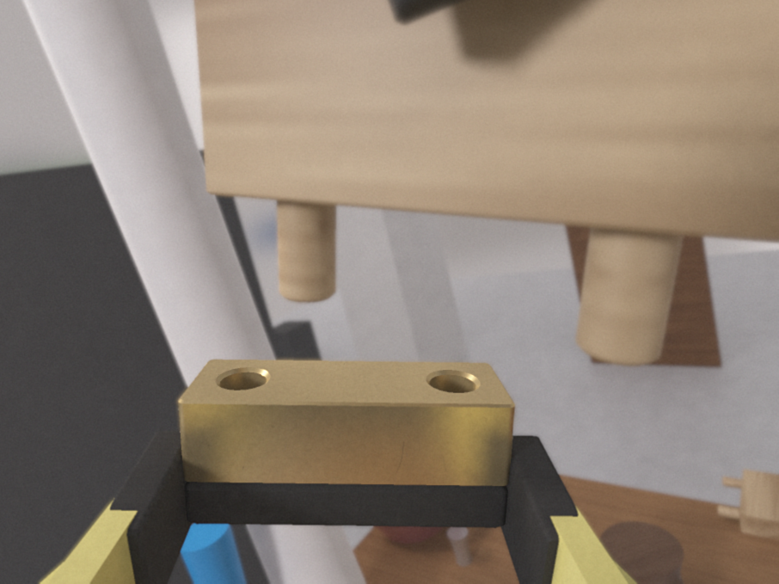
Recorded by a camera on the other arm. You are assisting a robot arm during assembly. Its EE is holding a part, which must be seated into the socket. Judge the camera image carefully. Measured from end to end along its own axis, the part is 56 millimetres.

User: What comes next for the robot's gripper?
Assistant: Tilt the part's back end 2.6° away from the camera, pivoting on its leading end. Turn it 27.4° counterclockwise, as seen from its back end. Move the part 12.8 mm left and 24.6 mm away from the camera. Then slide it straight in.

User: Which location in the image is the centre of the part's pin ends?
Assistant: (439, 319)

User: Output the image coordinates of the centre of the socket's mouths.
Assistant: (347, 379)

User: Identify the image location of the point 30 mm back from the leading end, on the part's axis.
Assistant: (456, 42)

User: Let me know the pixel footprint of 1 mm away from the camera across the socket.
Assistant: 2.5

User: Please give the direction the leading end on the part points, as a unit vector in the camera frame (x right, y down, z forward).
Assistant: [-0.01, 0.96, 0.26]

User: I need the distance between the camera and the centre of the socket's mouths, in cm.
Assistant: 8.9 cm

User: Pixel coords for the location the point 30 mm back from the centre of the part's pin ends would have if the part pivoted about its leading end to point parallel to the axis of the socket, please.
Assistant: (453, 44)

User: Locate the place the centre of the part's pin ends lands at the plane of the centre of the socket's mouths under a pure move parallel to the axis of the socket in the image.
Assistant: (432, 466)

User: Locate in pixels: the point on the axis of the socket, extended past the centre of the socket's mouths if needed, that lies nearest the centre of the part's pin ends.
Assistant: (348, 271)
